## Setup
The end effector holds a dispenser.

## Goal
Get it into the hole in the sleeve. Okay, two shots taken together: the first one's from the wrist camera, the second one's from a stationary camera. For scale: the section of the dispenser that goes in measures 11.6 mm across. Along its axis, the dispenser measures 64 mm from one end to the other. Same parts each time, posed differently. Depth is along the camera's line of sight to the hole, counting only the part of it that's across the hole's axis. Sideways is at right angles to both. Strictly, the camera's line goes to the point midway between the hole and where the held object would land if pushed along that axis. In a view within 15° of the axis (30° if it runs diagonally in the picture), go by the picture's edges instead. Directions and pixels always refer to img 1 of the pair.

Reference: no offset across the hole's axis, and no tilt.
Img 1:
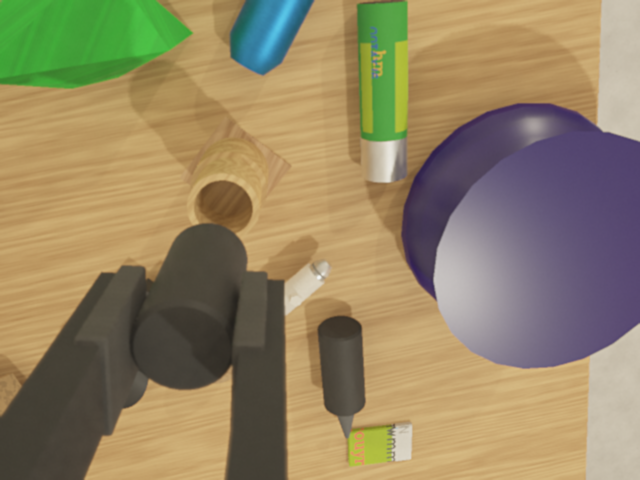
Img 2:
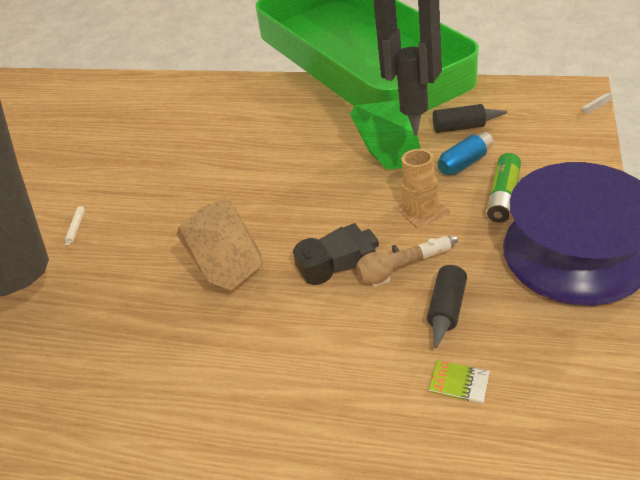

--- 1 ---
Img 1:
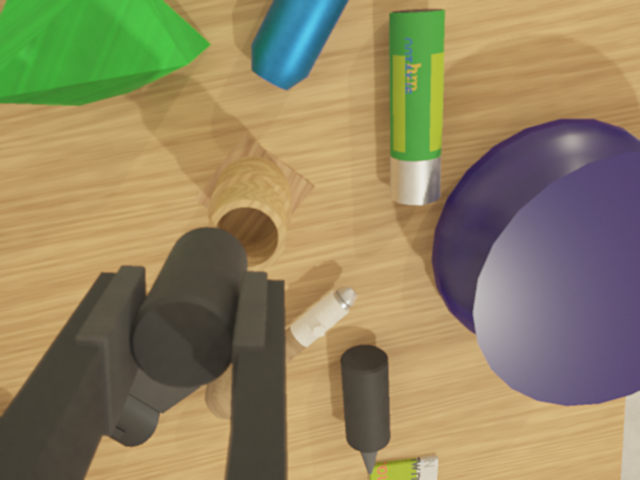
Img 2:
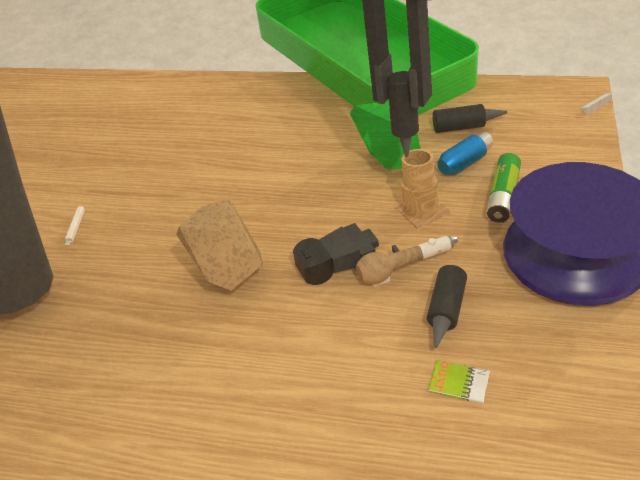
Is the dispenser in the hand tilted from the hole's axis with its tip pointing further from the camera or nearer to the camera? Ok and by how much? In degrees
2 degrees further
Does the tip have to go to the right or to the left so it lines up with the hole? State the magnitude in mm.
8 mm right
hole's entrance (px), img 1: [246, 237]
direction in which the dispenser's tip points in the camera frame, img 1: [-0.07, -0.31, 0.95]

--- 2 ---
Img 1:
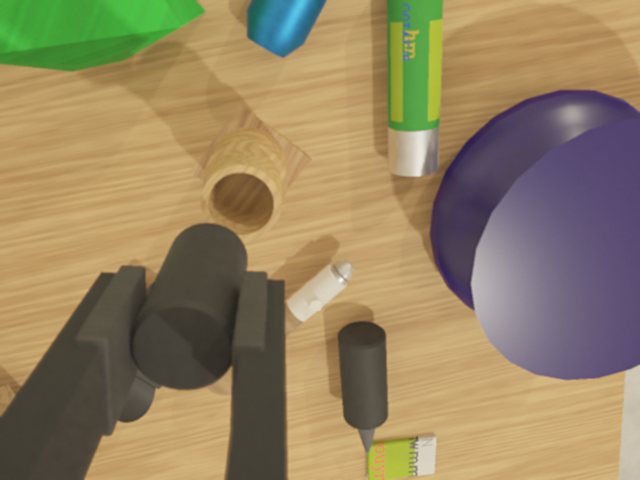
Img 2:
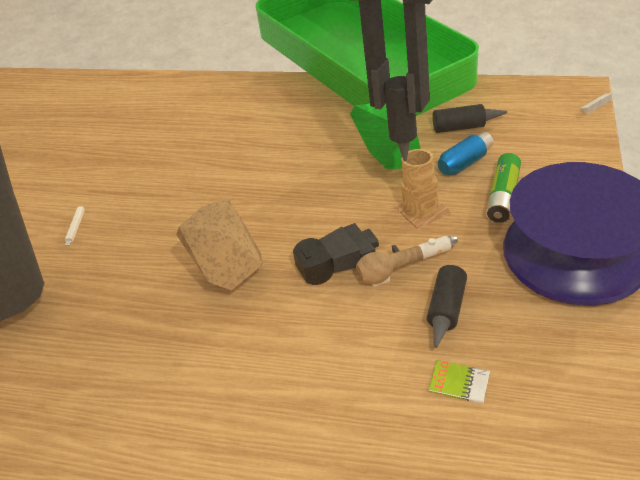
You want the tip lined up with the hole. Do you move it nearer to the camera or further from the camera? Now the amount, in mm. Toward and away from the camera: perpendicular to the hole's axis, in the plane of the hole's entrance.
9 mm nearer
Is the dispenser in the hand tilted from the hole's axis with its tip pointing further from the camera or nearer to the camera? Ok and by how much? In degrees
0 degrees
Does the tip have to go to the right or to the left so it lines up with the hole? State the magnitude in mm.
5 mm right
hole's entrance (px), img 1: [241, 204]
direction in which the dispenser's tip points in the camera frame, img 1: [-0.06, -0.36, 0.93]

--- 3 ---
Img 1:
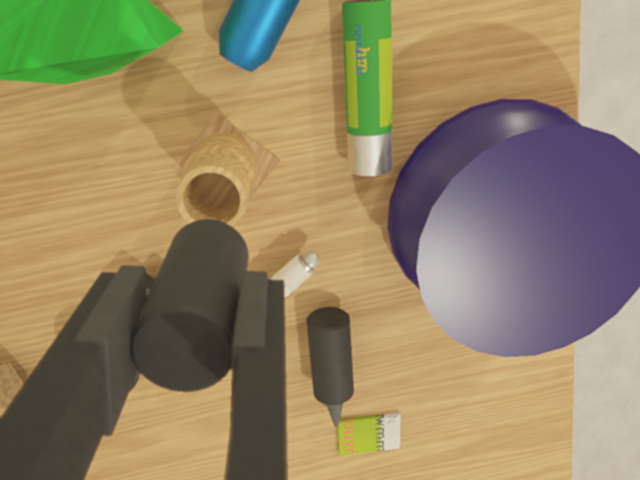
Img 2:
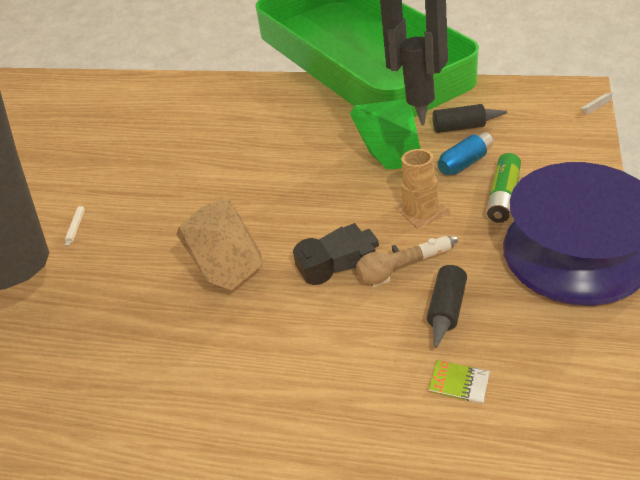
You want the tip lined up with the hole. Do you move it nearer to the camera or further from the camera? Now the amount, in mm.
3 mm further
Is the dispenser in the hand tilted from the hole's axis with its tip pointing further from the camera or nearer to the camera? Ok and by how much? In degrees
3 degrees nearer
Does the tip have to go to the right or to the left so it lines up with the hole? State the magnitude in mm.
4 mm left
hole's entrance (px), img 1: [211, 199]
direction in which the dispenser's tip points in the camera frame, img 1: [-0.06, -0.40, 0.92]

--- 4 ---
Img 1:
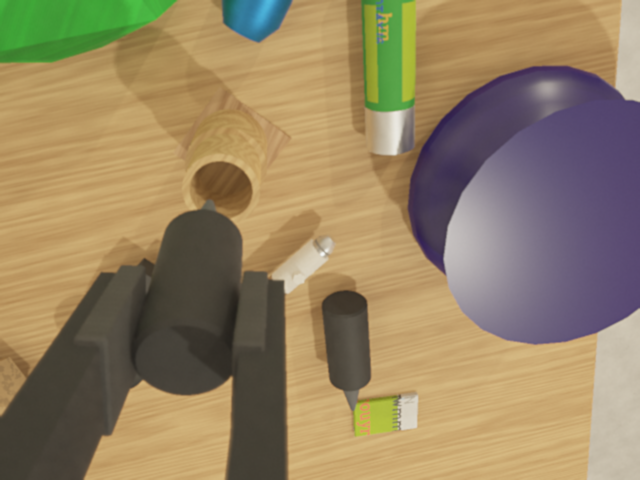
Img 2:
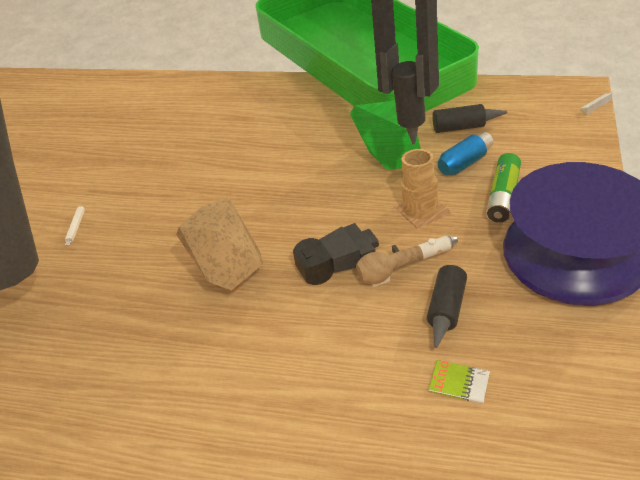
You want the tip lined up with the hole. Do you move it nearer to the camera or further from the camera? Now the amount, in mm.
0 mm
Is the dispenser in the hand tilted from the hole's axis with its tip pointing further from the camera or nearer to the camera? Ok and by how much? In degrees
5 degrees nearer
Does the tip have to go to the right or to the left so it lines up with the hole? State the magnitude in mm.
2 mm right
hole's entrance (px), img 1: [221, 190]
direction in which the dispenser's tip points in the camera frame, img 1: [-0.09, -0.52, 0.85]
